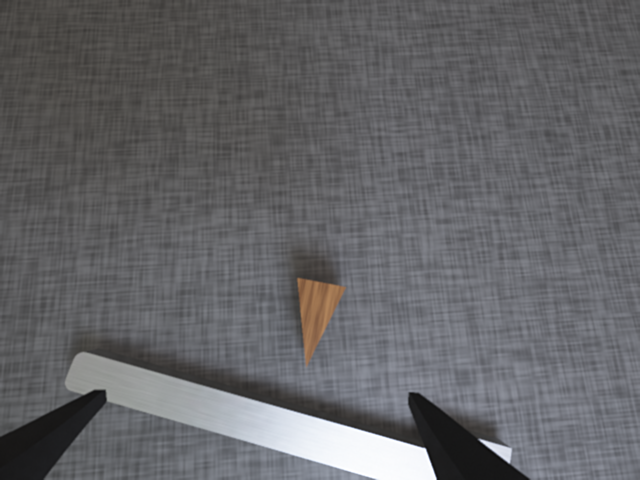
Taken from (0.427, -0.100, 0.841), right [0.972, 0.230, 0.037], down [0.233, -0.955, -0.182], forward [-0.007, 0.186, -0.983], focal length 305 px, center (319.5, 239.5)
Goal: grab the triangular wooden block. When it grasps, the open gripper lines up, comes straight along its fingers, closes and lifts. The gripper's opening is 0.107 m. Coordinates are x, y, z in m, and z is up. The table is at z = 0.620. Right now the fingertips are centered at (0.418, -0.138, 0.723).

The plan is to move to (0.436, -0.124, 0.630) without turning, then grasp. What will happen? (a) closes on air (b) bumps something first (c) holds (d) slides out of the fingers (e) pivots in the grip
c

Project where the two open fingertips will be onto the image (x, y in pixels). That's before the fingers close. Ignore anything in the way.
(231, 334) and (392, 336)

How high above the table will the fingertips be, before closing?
0.010 m
